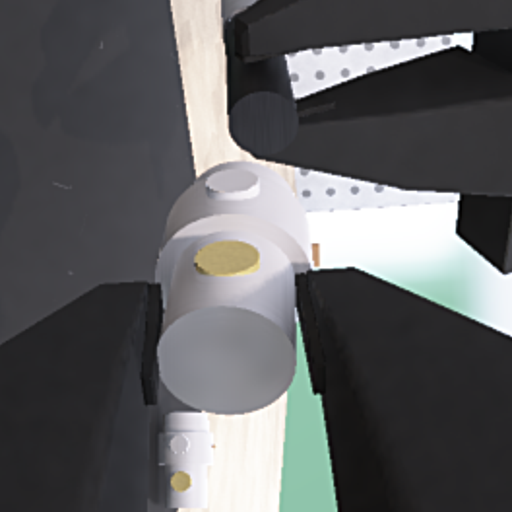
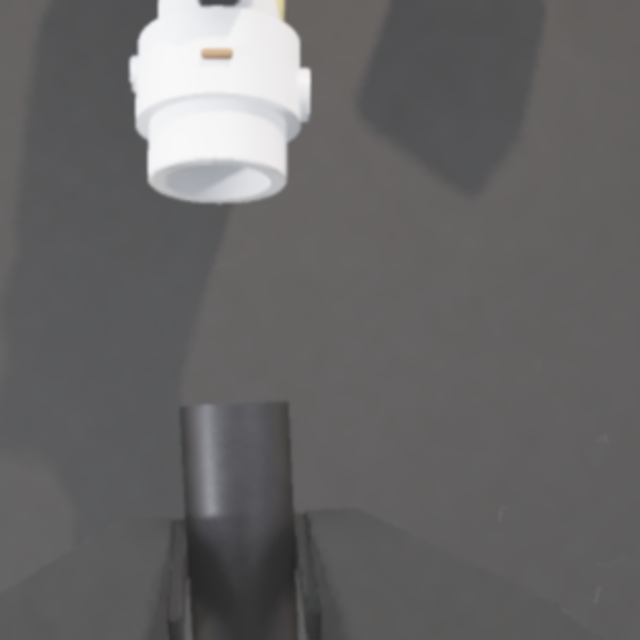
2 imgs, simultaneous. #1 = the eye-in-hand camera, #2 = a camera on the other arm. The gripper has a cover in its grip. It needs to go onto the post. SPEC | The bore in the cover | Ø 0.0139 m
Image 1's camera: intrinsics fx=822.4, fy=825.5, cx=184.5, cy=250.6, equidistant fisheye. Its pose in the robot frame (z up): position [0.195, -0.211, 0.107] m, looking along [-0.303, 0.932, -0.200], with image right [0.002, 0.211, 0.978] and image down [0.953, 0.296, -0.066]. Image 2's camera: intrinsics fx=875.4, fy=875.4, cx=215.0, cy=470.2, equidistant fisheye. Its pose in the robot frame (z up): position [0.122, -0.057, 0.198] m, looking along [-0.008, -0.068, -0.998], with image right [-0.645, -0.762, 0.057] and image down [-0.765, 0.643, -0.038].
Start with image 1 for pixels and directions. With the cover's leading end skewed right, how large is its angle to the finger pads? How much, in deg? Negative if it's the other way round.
6

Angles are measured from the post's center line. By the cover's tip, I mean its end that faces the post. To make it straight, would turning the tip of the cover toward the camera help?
Yes

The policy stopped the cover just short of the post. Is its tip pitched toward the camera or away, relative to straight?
Its tip is pitched away from the camera.

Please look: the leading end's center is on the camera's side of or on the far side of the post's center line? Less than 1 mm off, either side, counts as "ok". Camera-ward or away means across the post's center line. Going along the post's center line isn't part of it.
ok

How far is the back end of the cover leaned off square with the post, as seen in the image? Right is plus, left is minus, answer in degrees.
-4°
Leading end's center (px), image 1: (240,211)
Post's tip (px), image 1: (263,124)
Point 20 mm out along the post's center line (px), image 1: (269,177)
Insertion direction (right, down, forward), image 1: [0.03, -0.57, 0.82]
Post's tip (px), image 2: (233,404)
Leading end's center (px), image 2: (217,182)
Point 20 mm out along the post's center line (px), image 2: (225,243)
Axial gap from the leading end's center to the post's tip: 29.3 mm
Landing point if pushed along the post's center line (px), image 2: (228,405)
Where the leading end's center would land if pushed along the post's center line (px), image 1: (236,128)

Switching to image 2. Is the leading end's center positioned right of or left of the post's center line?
Left

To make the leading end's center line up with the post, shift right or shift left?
Right

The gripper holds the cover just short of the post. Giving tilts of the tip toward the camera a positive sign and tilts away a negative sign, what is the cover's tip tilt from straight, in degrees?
+4°
